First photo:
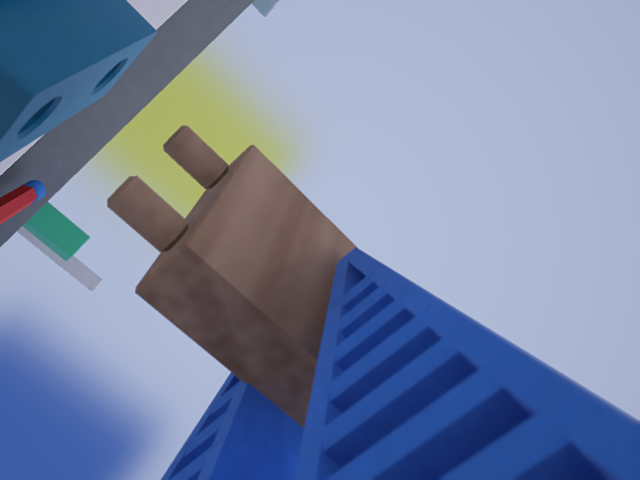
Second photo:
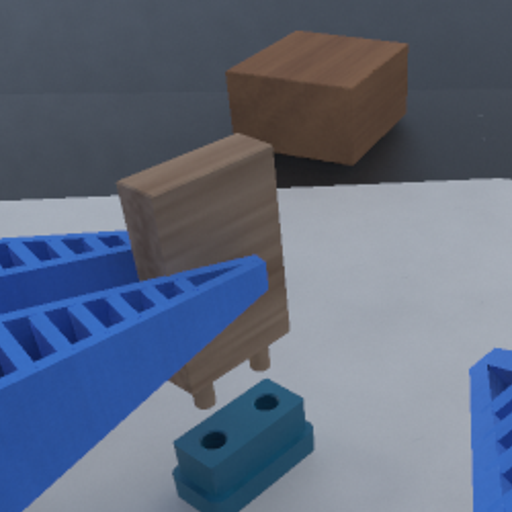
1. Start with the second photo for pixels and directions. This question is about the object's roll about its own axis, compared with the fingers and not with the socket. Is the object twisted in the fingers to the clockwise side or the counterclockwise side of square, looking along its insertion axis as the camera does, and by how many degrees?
the counterclockwise side, 11 degrees
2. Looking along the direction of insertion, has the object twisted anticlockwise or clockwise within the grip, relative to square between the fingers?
anticlockwise
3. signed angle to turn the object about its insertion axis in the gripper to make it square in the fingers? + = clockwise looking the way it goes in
+11°
